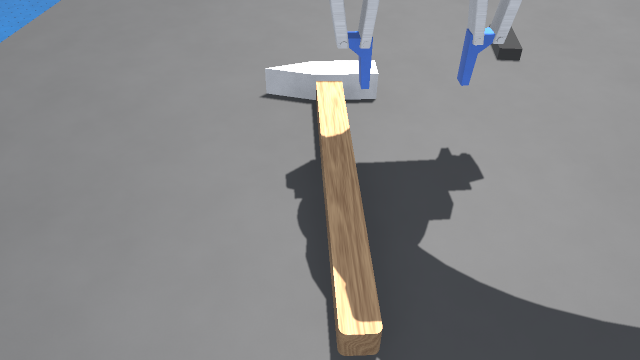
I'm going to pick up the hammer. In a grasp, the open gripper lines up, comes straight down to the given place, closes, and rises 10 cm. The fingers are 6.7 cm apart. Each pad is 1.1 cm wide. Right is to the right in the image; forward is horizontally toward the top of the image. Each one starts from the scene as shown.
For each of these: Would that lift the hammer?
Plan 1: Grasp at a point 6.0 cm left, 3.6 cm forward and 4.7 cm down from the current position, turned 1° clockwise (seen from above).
Yes
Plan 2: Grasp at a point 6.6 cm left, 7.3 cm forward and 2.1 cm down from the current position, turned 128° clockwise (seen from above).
No
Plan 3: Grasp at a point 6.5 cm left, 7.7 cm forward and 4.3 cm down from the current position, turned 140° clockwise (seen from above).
Yes
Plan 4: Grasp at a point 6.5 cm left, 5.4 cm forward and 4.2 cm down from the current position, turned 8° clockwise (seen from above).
Yes
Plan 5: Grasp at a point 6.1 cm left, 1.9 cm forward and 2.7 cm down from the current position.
No
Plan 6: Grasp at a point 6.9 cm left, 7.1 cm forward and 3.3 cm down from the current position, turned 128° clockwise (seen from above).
Yes
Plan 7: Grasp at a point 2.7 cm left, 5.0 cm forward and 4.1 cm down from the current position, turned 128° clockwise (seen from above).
No
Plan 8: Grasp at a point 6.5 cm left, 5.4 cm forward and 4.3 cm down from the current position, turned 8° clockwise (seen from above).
Yes
